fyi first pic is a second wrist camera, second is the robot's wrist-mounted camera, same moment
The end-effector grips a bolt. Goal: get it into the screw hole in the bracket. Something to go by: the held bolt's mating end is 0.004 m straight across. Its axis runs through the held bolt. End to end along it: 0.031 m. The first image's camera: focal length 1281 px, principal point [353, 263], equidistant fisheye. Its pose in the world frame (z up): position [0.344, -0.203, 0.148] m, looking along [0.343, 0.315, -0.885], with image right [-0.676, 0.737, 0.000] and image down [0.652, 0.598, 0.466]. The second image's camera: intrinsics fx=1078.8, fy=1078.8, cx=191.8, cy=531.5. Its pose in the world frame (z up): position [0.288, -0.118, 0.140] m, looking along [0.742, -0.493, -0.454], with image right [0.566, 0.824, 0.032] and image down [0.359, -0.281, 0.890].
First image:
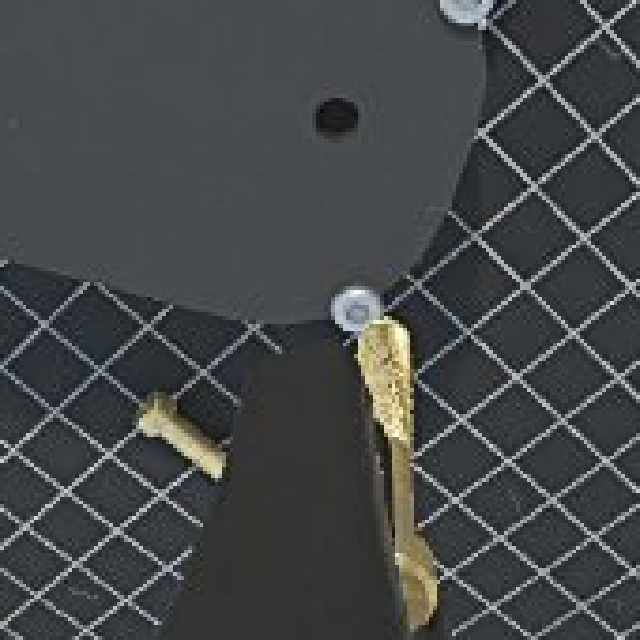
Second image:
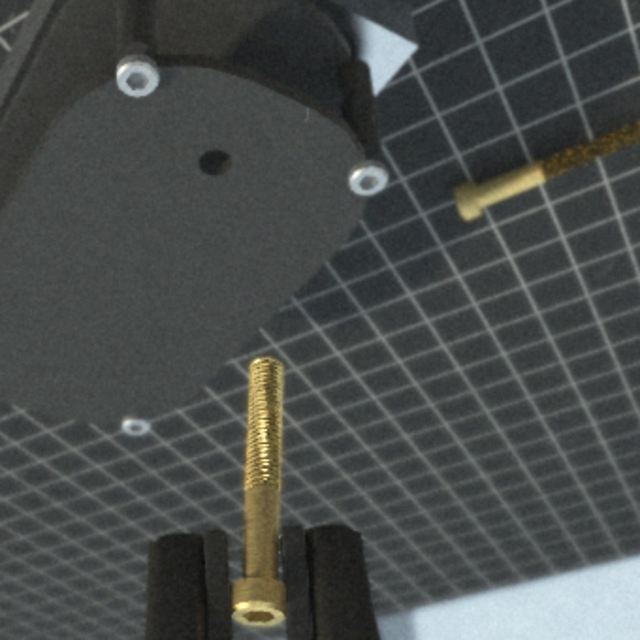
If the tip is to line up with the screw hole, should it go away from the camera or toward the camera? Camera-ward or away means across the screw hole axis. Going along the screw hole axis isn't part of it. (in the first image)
Toward
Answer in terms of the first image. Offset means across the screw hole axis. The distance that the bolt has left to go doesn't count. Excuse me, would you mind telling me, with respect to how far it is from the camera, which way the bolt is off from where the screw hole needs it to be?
Too far from the camera
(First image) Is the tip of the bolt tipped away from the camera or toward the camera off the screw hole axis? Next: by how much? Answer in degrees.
Away, 5°
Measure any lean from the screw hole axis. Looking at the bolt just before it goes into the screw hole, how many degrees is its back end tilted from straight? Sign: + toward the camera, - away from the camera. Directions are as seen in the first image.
+5°
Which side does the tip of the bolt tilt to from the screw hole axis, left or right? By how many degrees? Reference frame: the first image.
Right, 2°
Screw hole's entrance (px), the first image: [336, 120]
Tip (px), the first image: [384, 340]
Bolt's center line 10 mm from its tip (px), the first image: [382, 406]
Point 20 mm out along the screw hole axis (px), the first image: [333, 207]
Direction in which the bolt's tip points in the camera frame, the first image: [0.03, -0.39, 0.92]
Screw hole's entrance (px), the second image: [215, 163]
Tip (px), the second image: [266, 366]
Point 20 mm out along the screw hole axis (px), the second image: [221, 280]
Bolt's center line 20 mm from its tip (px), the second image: [261, 519]
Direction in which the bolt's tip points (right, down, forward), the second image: [0.06, -0.89, 0.44]
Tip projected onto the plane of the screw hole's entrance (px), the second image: [249, 144]
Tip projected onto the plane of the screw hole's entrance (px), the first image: [376, 154]
